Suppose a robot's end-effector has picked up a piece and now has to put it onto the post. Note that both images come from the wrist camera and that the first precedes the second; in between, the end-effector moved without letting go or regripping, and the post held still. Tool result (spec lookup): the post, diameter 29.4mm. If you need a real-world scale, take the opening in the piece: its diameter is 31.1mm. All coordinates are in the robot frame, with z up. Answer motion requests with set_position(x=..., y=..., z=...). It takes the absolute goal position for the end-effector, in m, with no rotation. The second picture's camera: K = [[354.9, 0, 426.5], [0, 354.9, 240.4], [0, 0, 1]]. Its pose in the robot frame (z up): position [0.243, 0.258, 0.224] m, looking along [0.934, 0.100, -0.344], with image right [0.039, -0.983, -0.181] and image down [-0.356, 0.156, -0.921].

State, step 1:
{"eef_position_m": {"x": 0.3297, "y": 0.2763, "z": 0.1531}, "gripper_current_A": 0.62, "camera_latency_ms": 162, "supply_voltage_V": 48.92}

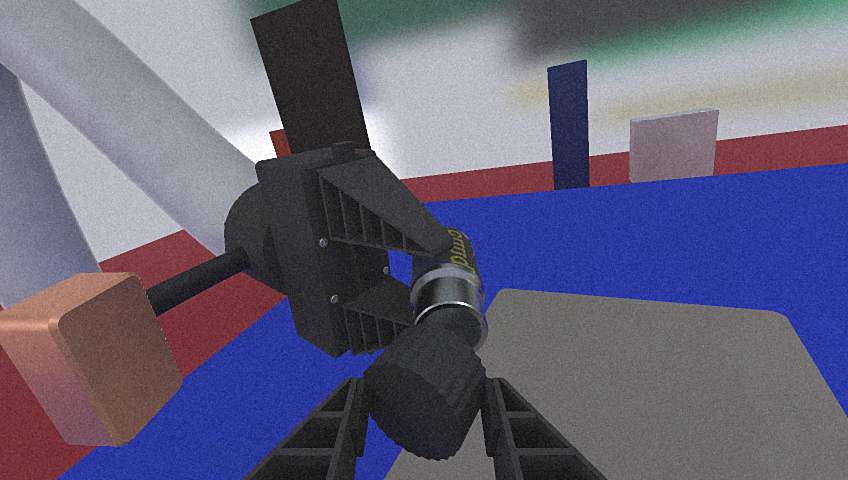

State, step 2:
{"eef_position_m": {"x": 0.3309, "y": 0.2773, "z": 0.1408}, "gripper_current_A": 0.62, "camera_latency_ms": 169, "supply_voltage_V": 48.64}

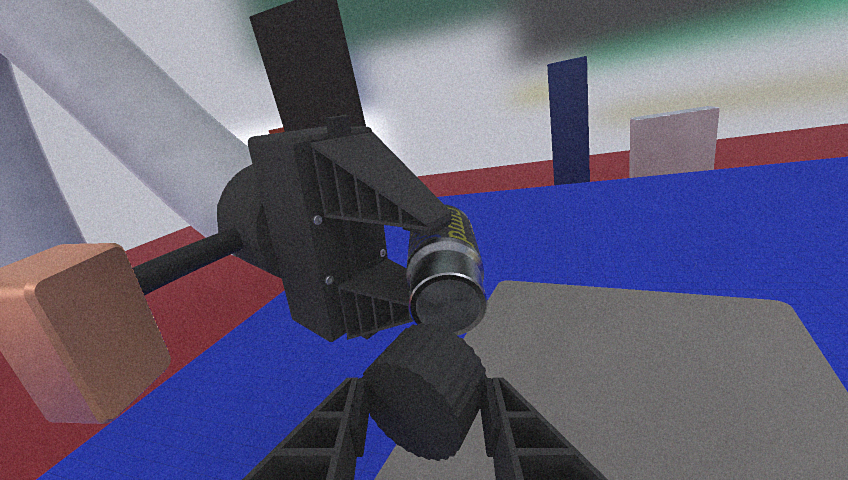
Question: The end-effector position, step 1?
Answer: {"x": 0.3297, "y": 0.2763, "z": 0.1531}
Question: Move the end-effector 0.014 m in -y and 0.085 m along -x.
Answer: set_position(x=0.2459, y=0.2633, z=0.1408)
